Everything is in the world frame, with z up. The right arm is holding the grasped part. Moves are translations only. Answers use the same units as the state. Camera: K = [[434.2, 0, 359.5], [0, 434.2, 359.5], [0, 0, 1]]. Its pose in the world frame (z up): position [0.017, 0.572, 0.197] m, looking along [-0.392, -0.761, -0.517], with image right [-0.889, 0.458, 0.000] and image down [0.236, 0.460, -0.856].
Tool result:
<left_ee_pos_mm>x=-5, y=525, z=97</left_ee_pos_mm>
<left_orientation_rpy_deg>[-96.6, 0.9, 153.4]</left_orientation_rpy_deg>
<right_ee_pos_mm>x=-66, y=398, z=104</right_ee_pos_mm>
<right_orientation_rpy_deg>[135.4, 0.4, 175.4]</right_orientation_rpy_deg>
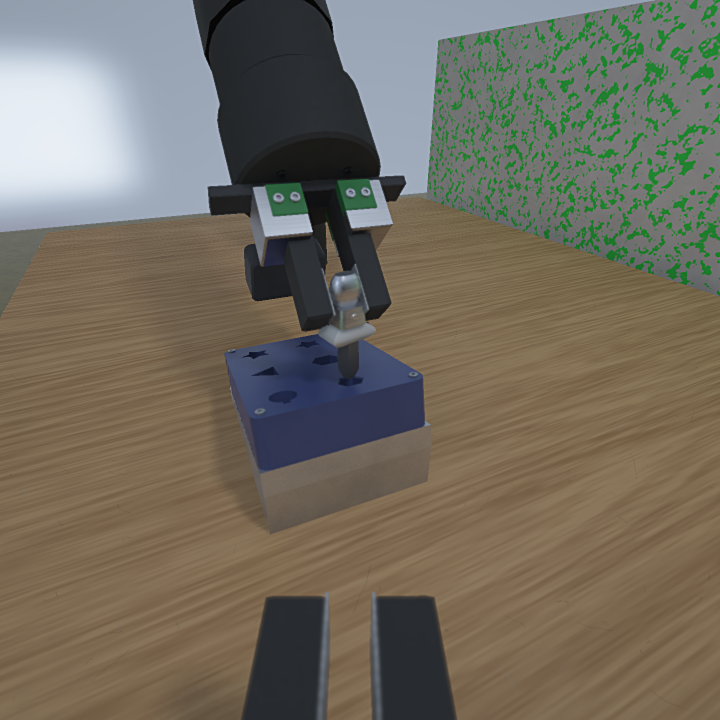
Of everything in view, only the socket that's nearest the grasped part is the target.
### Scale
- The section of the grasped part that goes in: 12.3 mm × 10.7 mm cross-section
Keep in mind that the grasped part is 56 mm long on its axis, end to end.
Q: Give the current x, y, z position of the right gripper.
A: x=-66, y=398, z=104
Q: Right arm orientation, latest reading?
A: [135.4, 0.4, 175.4]
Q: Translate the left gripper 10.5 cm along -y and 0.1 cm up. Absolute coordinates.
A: x=-5, y=420, z=98
